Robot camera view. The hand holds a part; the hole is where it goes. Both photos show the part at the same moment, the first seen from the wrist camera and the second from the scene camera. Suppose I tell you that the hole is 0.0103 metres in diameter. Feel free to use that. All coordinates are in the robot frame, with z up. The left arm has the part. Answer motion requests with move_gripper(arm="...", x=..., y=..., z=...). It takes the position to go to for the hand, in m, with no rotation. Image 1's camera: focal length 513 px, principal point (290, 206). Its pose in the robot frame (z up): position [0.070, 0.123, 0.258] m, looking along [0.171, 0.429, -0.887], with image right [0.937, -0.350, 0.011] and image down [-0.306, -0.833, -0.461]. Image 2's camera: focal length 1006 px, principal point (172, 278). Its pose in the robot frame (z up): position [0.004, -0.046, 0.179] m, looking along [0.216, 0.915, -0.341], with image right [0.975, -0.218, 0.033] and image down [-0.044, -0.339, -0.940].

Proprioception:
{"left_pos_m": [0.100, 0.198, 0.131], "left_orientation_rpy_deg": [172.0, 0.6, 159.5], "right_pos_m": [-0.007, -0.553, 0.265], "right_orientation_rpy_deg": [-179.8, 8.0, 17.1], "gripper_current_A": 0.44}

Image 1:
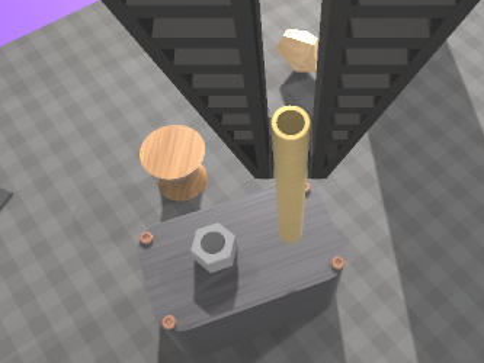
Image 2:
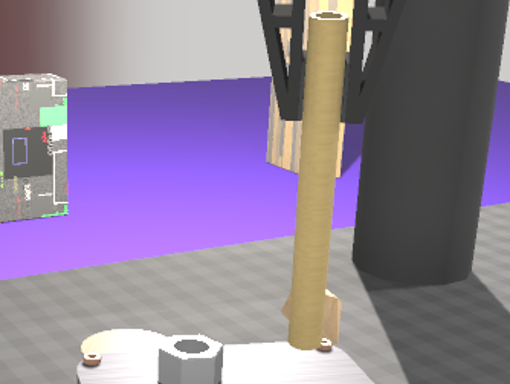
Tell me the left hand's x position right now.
0.100 m
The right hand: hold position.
move_gripper(arm="right", x=-0.007, y=-0.553, z=0.265)
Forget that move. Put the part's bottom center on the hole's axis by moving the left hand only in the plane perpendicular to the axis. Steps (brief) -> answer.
Now at [0.100, 0.198, 0.131]
Move by [-0.032, 0.008, 0.000]
x: 0.100 - 0.032 = 0.068
y: 0.198 + 0.008 = 0.206
z: 0.131 + 0.000 = 0.131
Final answer: move_gripper(arm="left", x=0.068, y=0.206, z=0.131)
